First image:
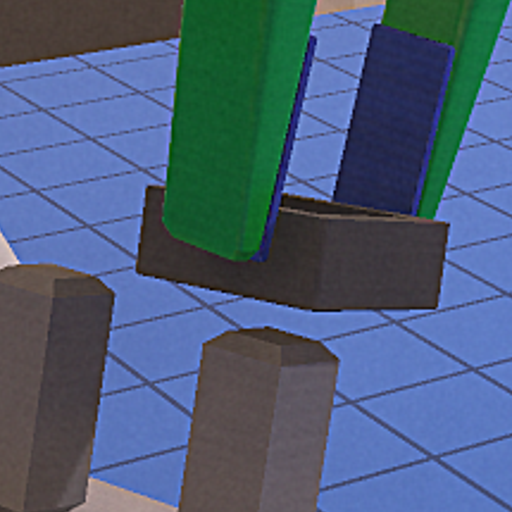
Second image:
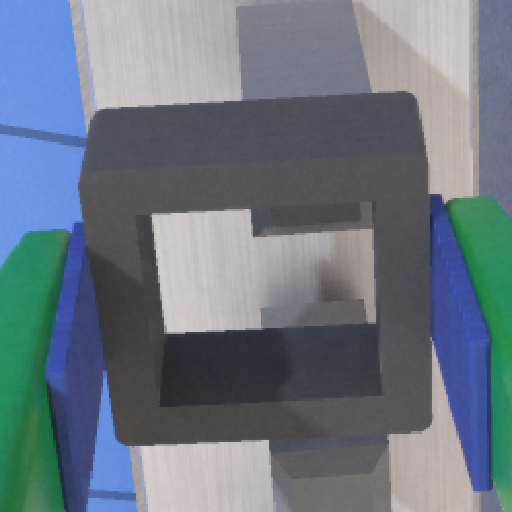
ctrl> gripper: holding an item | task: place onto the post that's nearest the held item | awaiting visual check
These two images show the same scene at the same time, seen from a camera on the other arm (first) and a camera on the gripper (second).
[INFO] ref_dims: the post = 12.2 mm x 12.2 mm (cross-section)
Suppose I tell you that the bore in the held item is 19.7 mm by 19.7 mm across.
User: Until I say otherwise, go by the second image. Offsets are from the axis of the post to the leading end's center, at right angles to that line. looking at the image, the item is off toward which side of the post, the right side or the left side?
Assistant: the left side

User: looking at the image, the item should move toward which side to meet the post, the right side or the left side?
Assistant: the right side

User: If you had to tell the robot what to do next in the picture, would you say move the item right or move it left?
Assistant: I'd say move it right.

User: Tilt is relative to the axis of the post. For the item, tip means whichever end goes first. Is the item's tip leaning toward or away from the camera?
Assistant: It's leaning toward the camera.

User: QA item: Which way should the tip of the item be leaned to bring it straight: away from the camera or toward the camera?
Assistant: The tip should be leaned 3° away from the camera.

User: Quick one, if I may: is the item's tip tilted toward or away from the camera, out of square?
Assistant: Toward

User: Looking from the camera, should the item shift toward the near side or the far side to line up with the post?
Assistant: Near side

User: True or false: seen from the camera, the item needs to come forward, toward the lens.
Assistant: True

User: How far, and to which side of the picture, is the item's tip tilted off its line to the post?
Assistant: 3° to the right

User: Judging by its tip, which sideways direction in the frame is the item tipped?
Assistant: Right

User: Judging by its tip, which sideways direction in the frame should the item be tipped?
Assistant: Left
